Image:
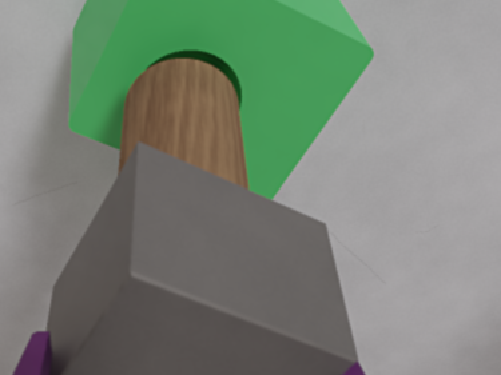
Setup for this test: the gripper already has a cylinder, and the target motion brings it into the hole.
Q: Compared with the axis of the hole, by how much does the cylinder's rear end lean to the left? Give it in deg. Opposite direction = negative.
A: 5
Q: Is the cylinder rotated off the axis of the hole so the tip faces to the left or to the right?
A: right
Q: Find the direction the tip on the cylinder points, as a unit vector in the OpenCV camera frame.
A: [0.04, -0.65, 0.76]
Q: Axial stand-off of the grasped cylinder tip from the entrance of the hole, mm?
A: 9 mm
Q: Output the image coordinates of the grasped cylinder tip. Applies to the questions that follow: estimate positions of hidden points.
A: [181, 107]
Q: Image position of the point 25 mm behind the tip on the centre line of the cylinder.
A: [181, 158]
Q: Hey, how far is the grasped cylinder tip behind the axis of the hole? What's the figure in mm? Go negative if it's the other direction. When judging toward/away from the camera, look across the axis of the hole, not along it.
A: -4
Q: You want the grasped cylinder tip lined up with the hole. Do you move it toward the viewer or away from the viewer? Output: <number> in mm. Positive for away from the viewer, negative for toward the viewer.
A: 4
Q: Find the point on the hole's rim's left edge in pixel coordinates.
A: [133, 113]
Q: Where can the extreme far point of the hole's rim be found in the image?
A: [195, 148]
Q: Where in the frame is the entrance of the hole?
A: [187, 101]
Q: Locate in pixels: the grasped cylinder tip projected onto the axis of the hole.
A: [190, 117]
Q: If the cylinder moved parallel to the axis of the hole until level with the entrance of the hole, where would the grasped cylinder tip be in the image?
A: [178, 92]
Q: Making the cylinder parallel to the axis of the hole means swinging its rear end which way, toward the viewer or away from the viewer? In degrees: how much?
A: toward, 1°
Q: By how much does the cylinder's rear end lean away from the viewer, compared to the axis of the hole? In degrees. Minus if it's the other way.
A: 1
